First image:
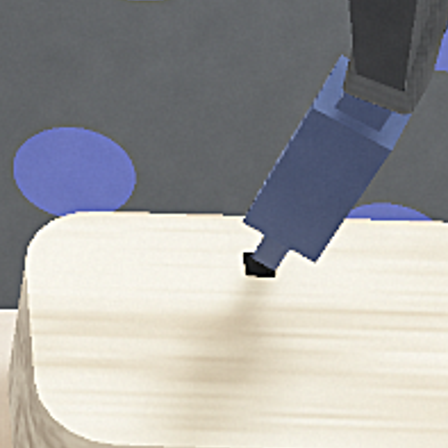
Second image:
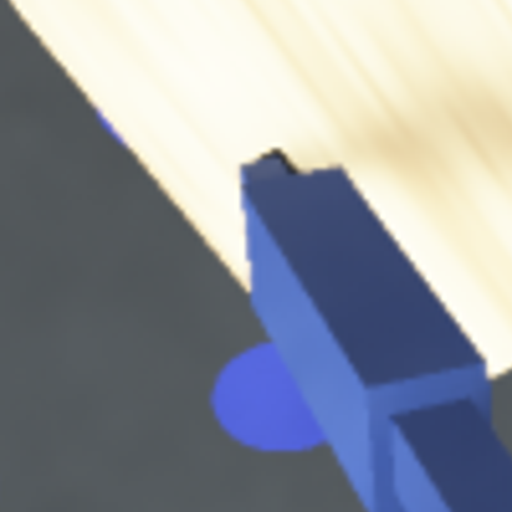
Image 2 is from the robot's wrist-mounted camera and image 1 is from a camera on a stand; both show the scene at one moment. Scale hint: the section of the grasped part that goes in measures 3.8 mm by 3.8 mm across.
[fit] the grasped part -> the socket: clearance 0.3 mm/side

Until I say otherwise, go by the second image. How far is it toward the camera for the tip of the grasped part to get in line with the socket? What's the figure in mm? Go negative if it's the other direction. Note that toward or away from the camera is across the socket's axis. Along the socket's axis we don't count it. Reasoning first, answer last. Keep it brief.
The second image: tip at [259, 178], socket at [271, 173]
The first image: tip at [269, 254], socket at [259, 264]
Let g be the gap along the axis, d the offset away from the second image's camera, and s the offset to the right in the second image
s ≈ -1.1 mm
In the second image it looks 0.4 mm out along the axis: 0.58 g + 0.82 d = 0.4
In the first image it looks 0.9 mm across the axis (right is positive): -0.98 d - 0.21 s = 0.9
Solving: g = 1.7 mm, d = -0.7 mm
Final answer: -0.7

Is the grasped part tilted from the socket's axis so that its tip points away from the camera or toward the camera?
away

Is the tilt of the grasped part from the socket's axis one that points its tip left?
yes

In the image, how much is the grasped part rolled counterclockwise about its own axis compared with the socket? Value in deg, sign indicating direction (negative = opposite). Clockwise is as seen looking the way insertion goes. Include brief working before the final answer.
Across its tip, its midline runs from [238, 182] to [280, 174]
Matched to the socket, that would run from [242, 191] to [277, 165]
So it's rolled about 28° clockwise
Final answer: -28

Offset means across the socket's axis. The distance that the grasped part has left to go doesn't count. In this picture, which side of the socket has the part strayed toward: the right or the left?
It has strayed toward the left.

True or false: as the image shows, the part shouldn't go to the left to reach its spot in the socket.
True
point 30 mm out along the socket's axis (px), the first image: [293, 120]
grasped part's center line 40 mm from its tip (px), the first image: [347, 131]
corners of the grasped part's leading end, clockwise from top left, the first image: [262, 236], [287, 250], [275, 271], [250, 258]
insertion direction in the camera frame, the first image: [0.02, 0.70, 0.72]
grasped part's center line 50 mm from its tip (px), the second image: [439, 455]
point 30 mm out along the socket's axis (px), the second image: [290, 396]
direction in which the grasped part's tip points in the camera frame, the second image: [-0.31, -0.35, 0.89]
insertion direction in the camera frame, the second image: [-0.11, -0.55, 0.83]
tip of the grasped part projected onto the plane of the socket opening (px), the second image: [259, 167]
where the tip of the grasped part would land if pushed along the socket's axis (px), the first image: [267, 261]

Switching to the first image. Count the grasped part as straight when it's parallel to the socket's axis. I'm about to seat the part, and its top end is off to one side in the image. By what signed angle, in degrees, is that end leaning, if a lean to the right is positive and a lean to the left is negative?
9°

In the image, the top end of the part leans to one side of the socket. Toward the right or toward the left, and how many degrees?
Toward the right, 9°
